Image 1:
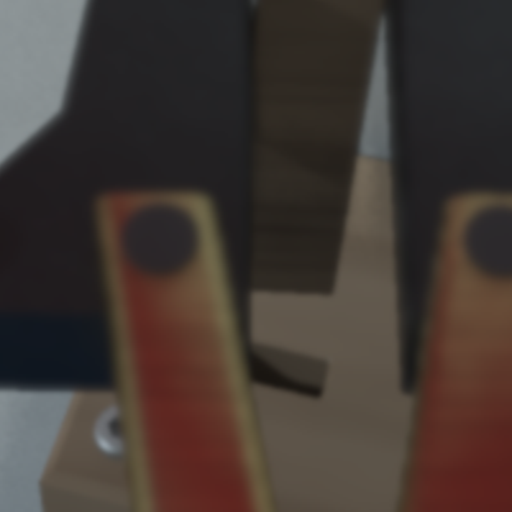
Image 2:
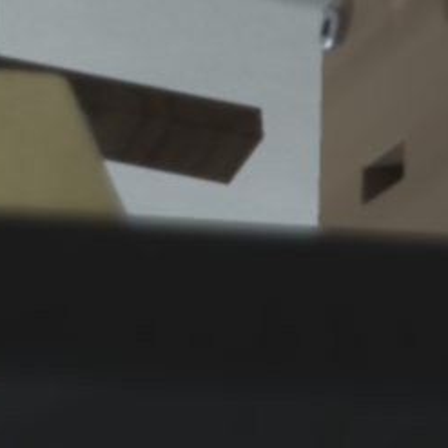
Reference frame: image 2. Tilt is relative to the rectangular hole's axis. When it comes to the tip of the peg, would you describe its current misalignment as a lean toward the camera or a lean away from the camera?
Away
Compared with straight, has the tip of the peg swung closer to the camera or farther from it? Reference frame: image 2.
farther
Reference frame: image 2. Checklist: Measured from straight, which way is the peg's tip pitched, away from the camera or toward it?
The tip is pitched 2.6° away from the camera.
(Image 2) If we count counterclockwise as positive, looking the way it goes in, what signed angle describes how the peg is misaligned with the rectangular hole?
14.9°
